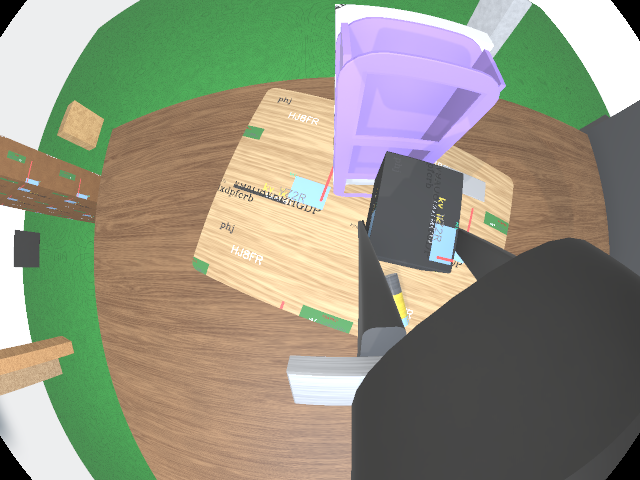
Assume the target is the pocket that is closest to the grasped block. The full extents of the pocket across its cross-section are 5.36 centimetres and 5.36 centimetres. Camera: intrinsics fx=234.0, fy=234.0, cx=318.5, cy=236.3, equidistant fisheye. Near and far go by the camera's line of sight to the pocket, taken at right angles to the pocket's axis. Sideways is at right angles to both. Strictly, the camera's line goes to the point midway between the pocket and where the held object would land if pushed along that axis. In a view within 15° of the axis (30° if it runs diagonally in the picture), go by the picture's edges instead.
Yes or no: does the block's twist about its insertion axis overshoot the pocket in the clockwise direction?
No

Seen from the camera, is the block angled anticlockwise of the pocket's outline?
Yes

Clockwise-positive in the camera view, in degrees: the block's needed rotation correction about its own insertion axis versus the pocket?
3°

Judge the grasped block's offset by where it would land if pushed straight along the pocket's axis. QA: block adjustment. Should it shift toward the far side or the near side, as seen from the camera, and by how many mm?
Far side, 5.4 mm

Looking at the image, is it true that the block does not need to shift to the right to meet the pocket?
Yes

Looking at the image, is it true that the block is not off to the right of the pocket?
No

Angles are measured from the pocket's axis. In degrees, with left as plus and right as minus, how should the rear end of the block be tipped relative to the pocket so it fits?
-12°

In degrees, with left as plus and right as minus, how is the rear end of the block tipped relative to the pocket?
+12°
